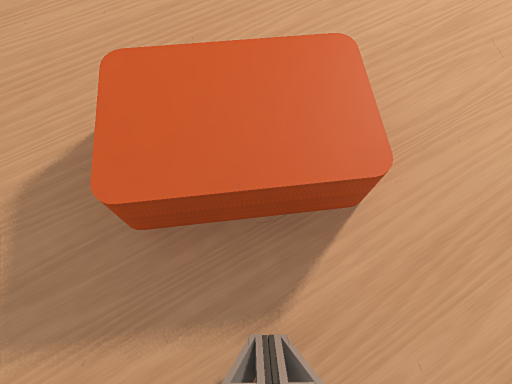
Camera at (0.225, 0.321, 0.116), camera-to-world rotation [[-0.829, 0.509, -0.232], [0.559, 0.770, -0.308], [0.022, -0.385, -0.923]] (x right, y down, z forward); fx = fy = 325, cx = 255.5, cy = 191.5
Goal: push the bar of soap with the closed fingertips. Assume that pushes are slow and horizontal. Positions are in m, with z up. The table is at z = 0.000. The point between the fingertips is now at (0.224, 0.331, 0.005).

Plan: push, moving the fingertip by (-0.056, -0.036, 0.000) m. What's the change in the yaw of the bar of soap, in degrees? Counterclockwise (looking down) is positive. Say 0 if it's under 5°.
18
